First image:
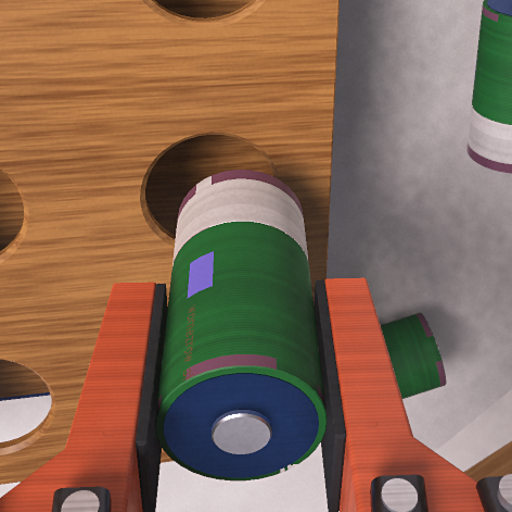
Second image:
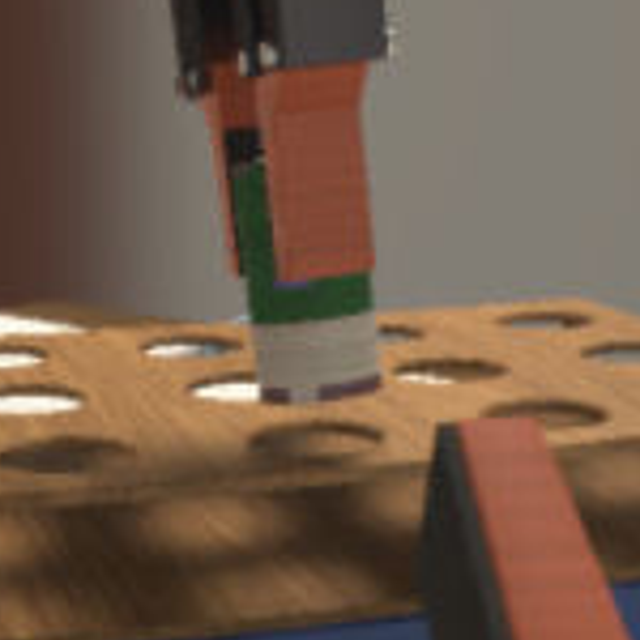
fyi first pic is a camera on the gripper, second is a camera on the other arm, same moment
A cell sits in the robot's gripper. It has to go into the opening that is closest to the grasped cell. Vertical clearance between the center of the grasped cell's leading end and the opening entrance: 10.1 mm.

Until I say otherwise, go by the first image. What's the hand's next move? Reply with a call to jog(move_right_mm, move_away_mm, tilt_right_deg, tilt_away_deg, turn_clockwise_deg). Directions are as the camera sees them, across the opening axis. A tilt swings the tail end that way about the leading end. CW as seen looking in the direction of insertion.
jog(-5.1, -1.1, 7, -4, 0)
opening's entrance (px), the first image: [211, 195]
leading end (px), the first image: [240, 220]
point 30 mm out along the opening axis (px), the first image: [225, 281]
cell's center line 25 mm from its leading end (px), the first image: [241, 307]
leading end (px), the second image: [321, 394]
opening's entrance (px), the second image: [315, 435]
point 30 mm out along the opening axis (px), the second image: [315, 296]
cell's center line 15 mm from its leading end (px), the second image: [313, 323]
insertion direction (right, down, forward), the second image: [0.01, 1.00, 0.01]
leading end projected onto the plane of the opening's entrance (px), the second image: [321, 441]
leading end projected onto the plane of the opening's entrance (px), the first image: [235, 194]
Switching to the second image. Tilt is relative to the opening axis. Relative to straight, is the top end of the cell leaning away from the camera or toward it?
It leans 5 degrees away from the camera.
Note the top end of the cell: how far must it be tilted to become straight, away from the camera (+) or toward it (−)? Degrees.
-5°
